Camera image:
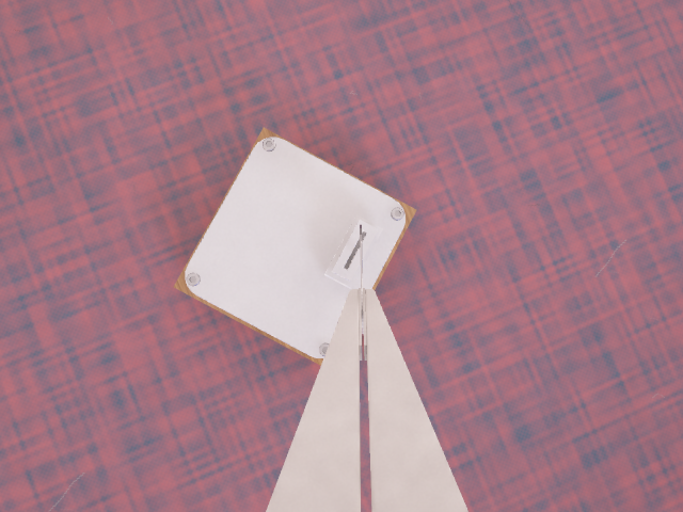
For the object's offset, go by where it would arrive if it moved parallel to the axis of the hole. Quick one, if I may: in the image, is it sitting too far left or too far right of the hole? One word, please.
right
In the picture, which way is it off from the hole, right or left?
right
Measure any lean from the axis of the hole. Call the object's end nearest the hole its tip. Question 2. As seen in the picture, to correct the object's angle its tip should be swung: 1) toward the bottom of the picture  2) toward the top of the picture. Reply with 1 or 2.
1
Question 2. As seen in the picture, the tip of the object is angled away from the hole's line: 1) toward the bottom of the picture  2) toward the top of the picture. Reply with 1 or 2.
2
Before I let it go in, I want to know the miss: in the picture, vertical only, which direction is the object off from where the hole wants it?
Up
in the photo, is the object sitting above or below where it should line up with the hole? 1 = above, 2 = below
1
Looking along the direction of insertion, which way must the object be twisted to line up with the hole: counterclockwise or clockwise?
clockwise
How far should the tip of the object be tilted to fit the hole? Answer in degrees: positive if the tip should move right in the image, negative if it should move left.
-4.4°
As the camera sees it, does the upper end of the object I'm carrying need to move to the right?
Yes
